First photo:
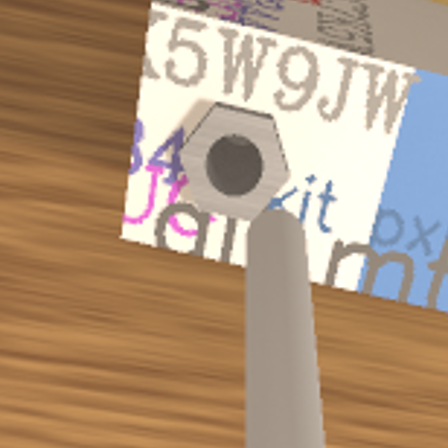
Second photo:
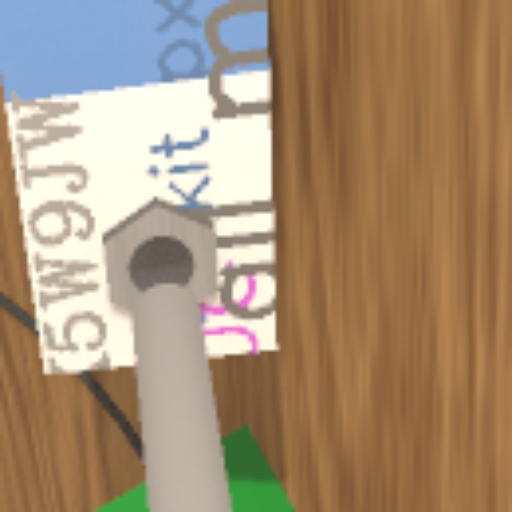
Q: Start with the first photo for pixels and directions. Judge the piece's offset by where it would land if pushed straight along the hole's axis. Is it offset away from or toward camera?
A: Away
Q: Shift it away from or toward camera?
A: Toward
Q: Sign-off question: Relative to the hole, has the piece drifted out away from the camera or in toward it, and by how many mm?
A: Out away from the camera, 0.7 mm
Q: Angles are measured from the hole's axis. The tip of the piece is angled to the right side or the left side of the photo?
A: It is angled to the left side.
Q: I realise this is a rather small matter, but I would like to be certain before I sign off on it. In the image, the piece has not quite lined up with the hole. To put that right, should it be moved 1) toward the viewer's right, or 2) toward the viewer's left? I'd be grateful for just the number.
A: 2
